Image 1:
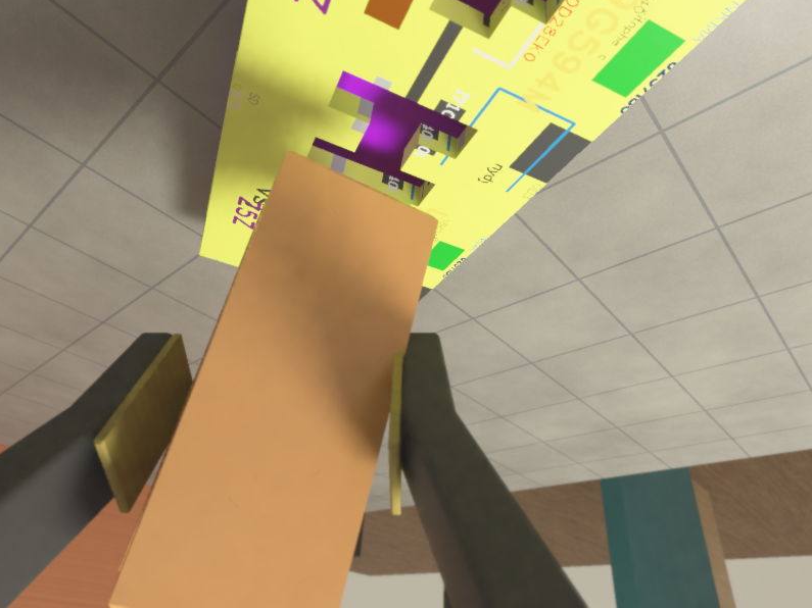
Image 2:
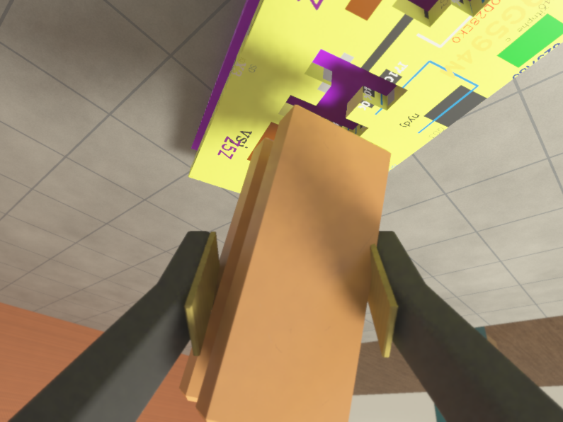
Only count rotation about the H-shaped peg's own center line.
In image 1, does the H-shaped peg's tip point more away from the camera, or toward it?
away
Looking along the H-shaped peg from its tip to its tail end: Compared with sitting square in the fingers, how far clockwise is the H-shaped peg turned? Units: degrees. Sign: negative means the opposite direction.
-25.9
